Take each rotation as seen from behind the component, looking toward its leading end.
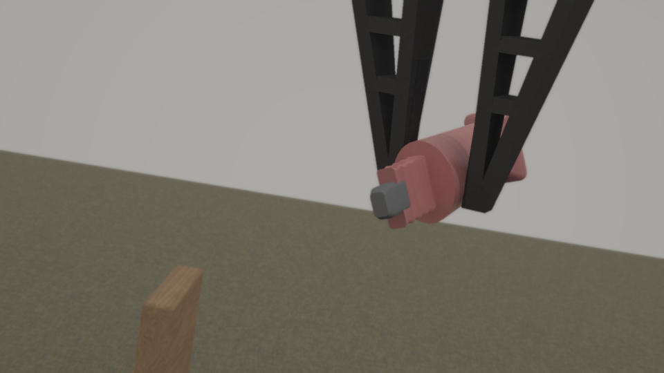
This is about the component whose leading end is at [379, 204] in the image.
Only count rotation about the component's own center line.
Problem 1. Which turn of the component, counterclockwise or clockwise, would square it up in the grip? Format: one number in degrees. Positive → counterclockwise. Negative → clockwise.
21.2
